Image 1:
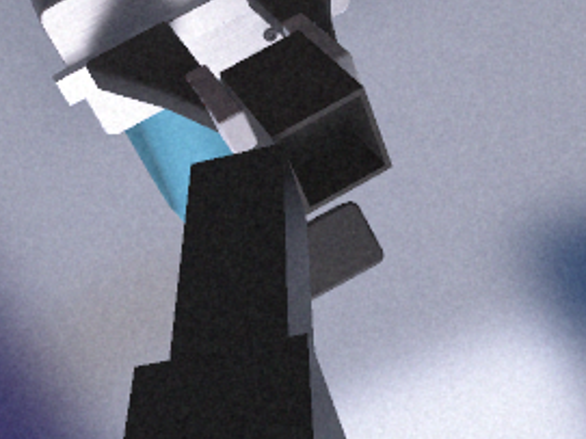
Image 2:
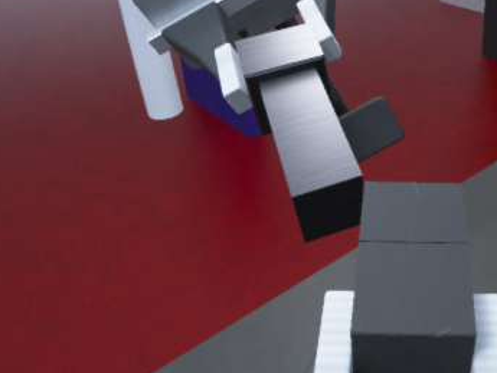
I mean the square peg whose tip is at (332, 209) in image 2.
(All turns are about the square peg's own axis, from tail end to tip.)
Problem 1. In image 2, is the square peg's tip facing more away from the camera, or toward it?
Toward

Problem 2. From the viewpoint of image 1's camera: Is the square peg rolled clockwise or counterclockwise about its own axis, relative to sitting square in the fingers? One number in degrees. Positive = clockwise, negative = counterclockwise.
-18

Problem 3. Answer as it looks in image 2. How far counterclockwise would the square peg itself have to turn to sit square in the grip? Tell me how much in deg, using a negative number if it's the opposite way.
+18

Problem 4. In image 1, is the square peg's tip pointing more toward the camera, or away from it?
Away
